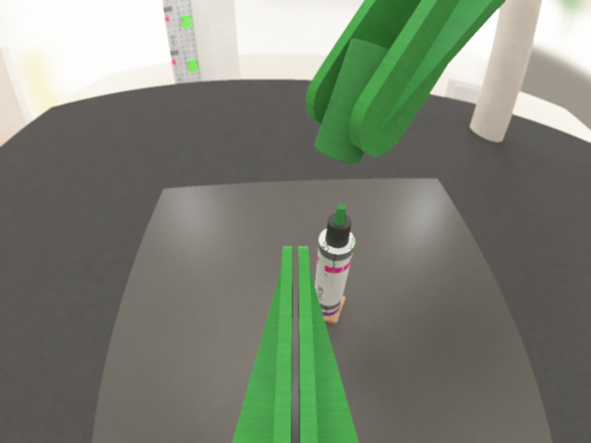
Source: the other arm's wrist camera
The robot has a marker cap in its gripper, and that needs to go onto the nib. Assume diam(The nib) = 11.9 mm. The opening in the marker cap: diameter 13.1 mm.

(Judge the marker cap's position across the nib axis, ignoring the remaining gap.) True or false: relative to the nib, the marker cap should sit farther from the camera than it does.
True

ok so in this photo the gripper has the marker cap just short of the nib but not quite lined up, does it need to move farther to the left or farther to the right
farther to the right

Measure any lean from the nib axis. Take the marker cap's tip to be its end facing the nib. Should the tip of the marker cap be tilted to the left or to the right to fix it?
The tip should be tilted to the right.

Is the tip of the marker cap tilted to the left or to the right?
The tip is tilted to the left.

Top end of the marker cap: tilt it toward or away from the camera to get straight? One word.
toward

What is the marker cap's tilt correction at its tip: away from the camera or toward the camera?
The tip needs 15° away from the camera.
